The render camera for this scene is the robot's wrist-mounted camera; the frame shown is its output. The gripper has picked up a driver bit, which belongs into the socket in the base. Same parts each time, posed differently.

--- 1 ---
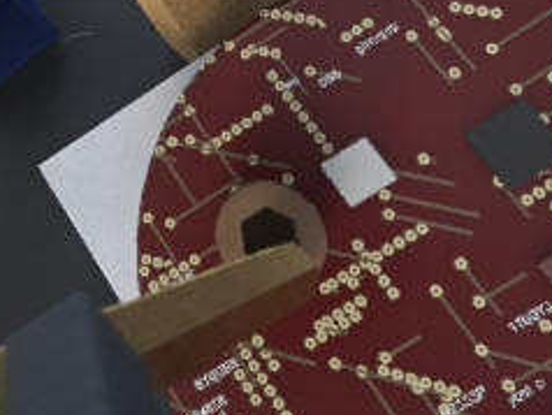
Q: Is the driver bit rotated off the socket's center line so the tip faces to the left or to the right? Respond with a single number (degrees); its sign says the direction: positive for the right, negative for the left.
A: 19
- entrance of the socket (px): (270, 237)
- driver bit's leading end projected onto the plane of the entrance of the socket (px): (288, 268)

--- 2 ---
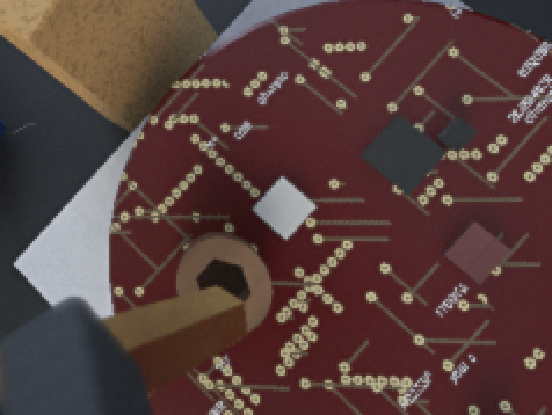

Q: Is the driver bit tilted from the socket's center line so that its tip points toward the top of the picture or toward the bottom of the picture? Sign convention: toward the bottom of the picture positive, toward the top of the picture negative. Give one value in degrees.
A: 4

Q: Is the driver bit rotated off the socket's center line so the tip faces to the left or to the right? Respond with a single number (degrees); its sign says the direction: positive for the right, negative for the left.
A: 13
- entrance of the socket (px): (223, 286)
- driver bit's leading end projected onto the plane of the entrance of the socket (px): (218, 297)

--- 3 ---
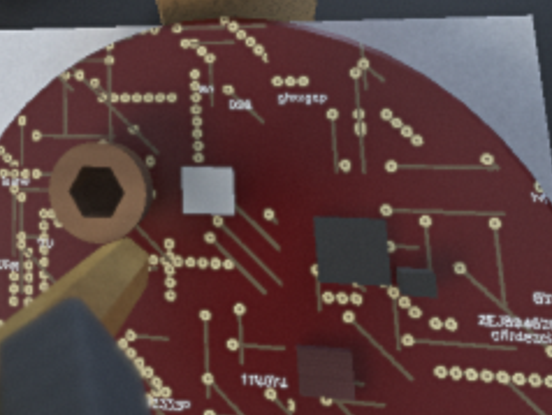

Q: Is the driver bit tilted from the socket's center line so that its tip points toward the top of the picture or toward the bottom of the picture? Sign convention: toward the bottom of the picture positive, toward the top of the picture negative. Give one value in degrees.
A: 0

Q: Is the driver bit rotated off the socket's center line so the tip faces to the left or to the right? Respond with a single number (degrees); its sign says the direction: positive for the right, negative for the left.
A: 0
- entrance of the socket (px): (96, 191)
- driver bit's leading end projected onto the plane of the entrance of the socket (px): (124, 264)

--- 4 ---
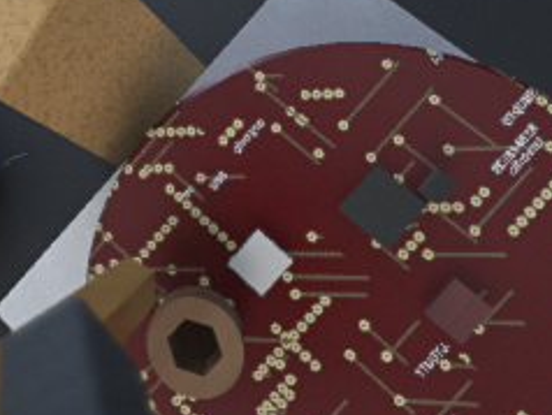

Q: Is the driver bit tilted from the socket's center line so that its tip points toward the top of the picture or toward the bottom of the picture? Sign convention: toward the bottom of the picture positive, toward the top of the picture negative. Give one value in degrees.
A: 2

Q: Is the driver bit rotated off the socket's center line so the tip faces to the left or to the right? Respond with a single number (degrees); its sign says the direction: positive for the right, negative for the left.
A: 1
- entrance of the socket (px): (194, 347)
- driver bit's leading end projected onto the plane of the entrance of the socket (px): (142, 271)

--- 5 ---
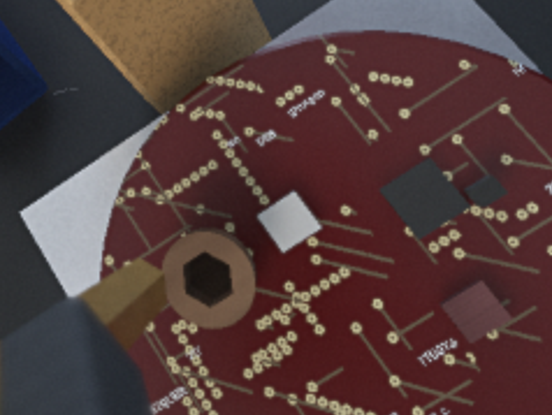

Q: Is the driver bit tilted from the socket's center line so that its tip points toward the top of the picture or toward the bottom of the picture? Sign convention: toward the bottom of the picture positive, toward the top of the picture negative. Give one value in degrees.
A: 0

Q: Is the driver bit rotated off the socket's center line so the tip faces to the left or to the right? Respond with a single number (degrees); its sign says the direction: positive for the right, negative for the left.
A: 0
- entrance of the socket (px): (207, 279)
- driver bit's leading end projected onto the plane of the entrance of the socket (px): (157, 273)

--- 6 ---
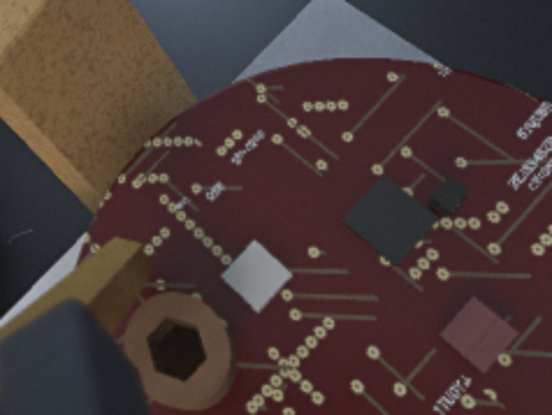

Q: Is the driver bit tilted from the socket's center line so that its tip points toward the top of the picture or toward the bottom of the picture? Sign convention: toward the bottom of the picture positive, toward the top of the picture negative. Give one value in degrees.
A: -18

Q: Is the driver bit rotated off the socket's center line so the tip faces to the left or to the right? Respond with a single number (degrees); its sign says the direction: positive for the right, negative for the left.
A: -2
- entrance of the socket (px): (176, 348)
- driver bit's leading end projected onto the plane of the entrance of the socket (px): (129, 268)

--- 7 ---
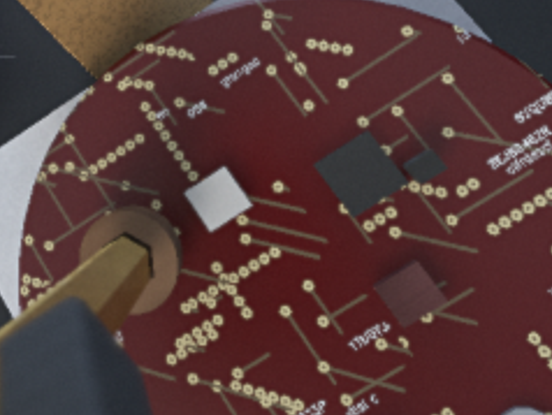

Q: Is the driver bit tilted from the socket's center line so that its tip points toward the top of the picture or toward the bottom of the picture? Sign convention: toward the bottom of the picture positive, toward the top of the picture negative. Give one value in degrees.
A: 0

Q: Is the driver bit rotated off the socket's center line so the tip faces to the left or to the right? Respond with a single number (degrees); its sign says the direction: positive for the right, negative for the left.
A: 0
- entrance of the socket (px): (127, 261)
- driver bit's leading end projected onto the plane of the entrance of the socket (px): (127, 261)

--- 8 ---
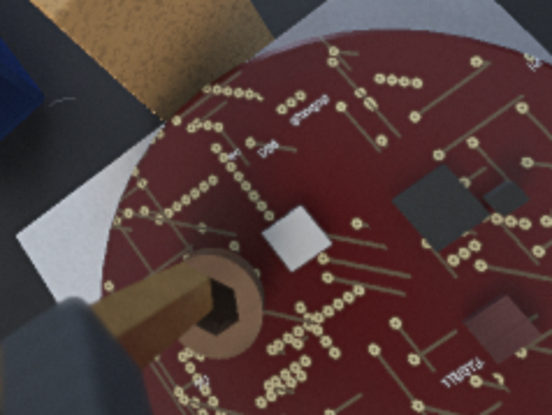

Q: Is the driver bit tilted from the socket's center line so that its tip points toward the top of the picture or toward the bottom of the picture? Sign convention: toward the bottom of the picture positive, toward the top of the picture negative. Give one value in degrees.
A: 1

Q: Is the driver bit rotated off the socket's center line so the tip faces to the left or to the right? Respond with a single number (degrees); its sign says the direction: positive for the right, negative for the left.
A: 4
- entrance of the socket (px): (211, 305)
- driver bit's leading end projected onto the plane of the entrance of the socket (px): (194, 282)
